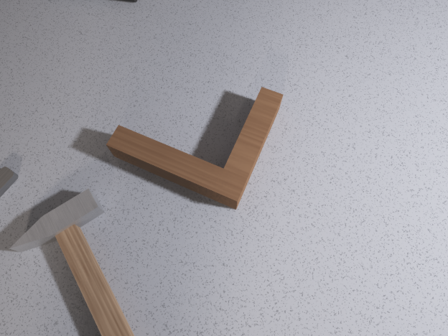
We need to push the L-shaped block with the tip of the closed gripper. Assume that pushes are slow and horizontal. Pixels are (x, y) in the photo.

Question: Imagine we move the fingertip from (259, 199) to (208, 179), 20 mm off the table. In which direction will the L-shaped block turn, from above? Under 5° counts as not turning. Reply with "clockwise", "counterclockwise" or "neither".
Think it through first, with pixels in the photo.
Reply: In the photo, it goes mostly left.
The center of mass is at (209, 153).
The push's line passes below the center of mass.
Pushing left, below the center of mass, turns it clockwise.
Answer: clockwise
